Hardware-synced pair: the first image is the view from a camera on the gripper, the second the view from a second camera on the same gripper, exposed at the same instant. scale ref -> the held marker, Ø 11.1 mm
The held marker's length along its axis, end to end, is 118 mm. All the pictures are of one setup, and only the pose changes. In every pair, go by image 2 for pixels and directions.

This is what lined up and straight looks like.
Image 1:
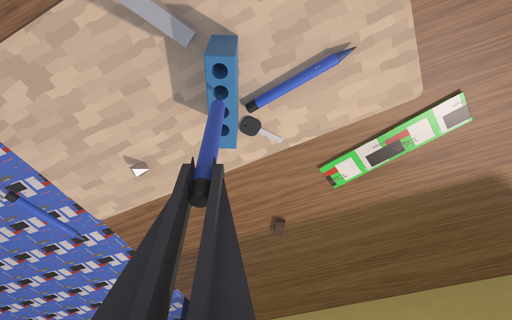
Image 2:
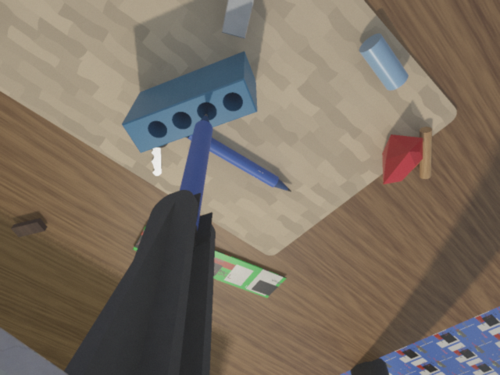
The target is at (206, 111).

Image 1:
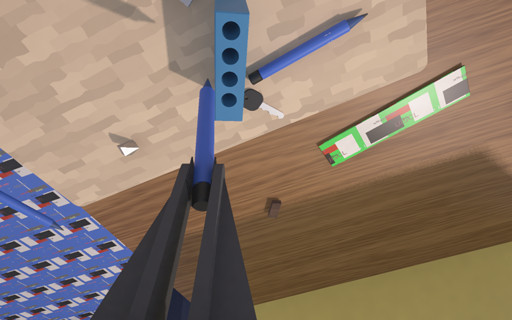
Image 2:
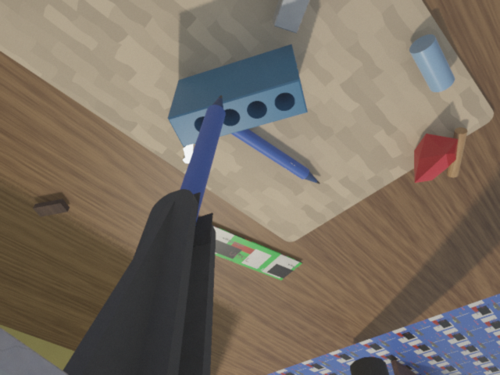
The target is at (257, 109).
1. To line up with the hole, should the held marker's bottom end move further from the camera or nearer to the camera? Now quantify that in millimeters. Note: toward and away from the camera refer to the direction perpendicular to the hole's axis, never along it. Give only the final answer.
9.7 mm further

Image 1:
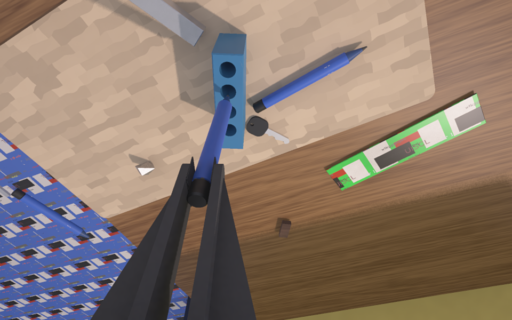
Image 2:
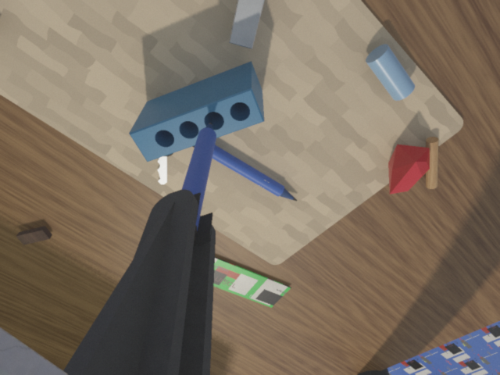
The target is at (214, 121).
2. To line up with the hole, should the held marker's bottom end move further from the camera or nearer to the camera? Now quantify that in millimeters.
1.3 mm nearer

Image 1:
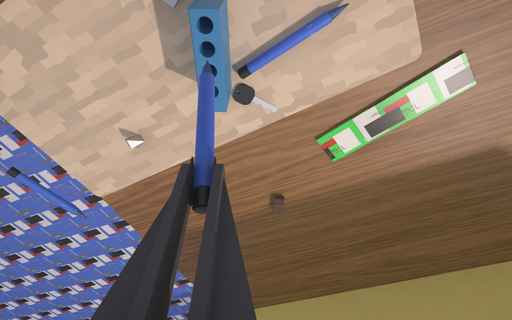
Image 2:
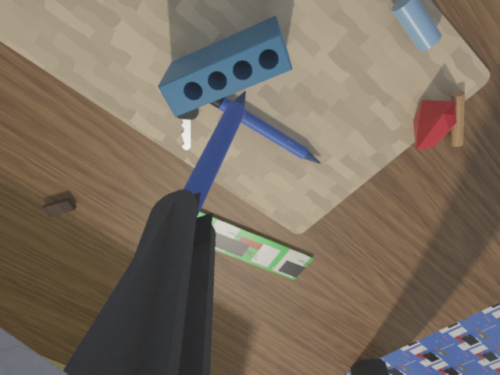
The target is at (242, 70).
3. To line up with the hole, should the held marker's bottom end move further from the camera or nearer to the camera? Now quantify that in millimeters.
3.8 mm nearer
